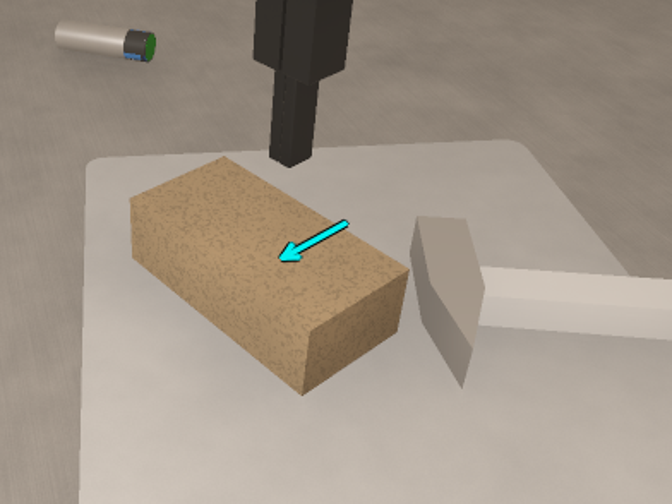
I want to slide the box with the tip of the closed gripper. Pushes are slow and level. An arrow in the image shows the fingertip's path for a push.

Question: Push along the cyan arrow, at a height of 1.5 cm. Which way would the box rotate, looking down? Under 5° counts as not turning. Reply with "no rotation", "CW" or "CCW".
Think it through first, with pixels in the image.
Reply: The push goes from (345, 223) to (283, 257).
In the image, it goes mostly left.
The center of mass is at (258, 263). Projected to the push's height, it's at (258, 268).
The push's line passes through the center of mass.
Pushing left, through the center of mass, slides it with almost no turn.
Answer: no rotation
